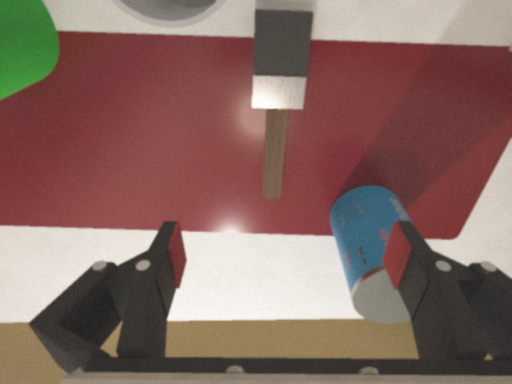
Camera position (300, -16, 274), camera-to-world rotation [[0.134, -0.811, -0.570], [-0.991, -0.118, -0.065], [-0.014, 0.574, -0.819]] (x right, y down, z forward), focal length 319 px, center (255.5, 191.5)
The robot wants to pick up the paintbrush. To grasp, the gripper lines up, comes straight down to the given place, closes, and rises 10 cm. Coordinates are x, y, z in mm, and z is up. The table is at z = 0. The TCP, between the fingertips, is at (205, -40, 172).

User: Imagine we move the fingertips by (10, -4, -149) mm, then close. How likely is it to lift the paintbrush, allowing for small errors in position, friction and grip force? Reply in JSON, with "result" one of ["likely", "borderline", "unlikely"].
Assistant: {"result": "unlikely"}
